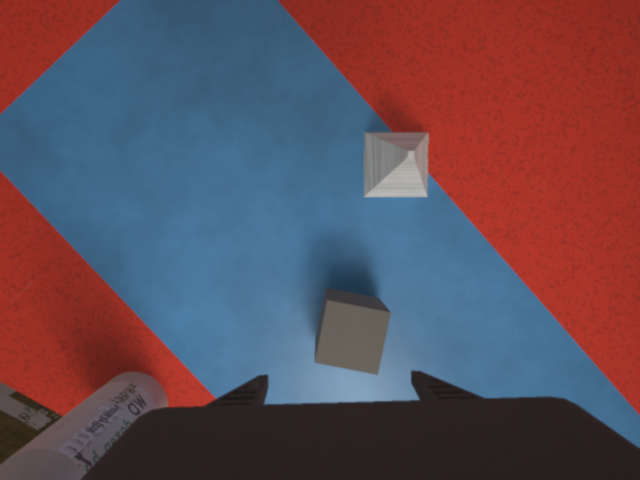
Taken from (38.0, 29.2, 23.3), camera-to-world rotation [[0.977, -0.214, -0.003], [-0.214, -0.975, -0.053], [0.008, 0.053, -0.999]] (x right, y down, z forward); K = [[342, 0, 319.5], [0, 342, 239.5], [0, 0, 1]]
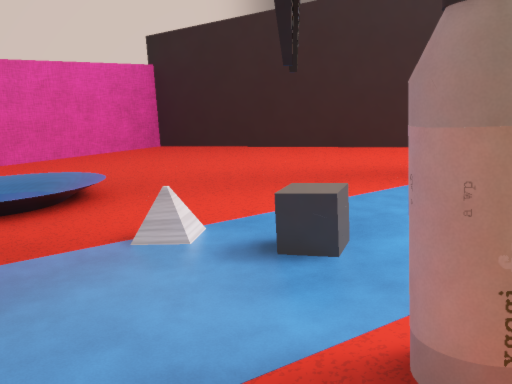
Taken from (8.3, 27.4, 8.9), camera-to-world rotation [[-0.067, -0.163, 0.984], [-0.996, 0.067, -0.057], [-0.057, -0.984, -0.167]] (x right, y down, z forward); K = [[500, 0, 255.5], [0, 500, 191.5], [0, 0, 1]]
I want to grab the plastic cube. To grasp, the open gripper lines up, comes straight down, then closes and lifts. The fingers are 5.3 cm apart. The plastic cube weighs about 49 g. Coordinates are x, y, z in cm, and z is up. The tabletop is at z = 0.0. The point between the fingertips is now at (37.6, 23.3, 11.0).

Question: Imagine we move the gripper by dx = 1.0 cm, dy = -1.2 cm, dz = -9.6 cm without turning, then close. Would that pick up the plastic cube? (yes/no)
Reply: yes

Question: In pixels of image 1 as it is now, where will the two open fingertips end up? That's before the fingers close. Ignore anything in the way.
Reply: (307, 326) and (388, 324)

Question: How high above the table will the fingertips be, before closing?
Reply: 1.3 cm

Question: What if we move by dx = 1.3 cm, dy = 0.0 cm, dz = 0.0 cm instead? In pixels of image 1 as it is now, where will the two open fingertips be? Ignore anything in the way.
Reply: (302, 373) and (444, 369)

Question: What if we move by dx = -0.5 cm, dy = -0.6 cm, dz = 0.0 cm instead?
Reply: (258, 398) and (400, 394)
